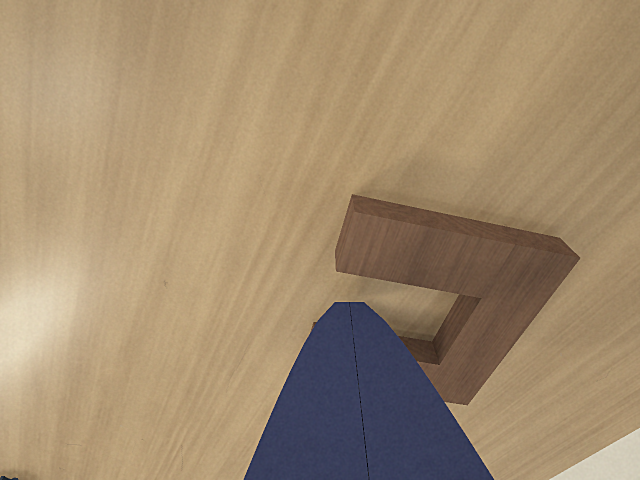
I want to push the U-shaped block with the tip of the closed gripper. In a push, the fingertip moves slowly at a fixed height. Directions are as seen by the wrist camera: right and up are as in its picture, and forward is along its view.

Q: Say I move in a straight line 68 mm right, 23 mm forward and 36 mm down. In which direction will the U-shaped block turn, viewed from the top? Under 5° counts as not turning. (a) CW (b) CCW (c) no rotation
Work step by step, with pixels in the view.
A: The push goes from (348, 309) to (498, 380).
In the view, it goes mostly right.
The center of mass is at (431, 318).
The push's line passes below the center of mass.
Pushing right, below the center of mass, turns it counterclockwise.
Answer: b
